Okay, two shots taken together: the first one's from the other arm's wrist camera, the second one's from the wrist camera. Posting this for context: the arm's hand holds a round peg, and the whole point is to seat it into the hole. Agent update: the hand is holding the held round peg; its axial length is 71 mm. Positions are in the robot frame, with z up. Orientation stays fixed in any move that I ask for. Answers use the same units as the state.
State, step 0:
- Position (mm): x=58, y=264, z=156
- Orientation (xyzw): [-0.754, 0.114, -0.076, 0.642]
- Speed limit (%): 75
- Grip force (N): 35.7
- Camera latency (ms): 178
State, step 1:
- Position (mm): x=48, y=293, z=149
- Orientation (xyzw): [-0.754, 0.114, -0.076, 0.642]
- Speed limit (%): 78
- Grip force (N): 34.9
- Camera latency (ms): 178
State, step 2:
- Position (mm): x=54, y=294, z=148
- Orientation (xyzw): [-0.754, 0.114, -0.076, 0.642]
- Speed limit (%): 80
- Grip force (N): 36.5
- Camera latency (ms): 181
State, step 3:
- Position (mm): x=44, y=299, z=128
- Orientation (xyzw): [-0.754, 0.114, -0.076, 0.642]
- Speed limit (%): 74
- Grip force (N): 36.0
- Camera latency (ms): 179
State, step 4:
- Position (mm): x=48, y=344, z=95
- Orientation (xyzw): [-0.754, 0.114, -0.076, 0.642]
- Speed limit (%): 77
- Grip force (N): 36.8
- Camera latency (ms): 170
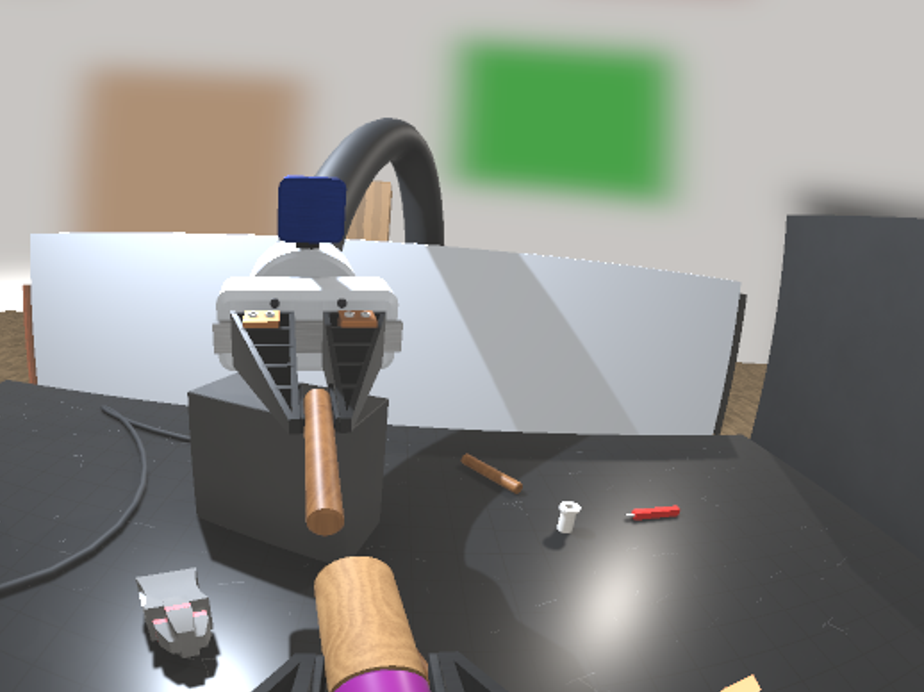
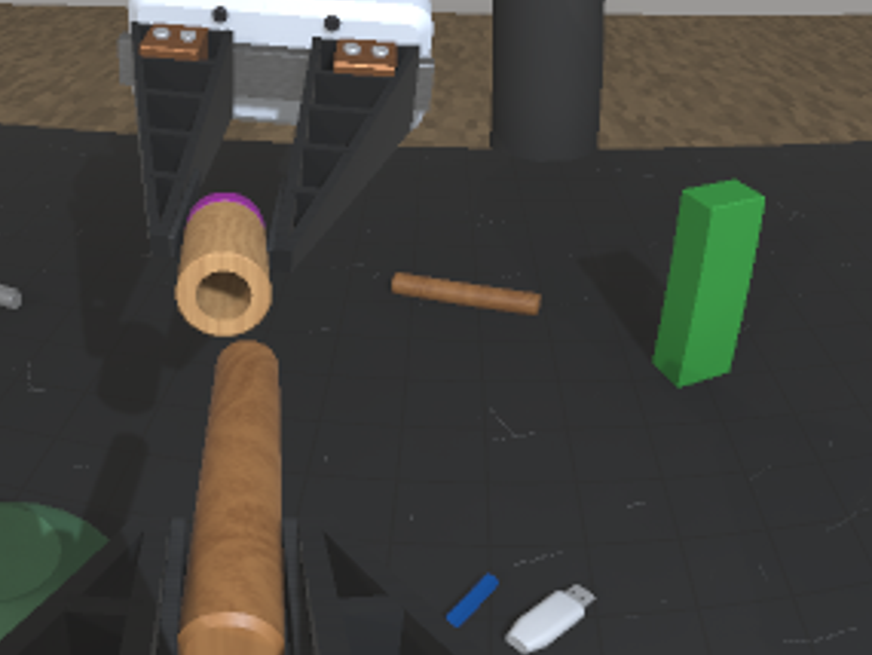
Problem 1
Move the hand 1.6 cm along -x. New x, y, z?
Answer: x=32, y=344, z=95
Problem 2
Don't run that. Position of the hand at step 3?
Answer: x=44, y=299, z=128
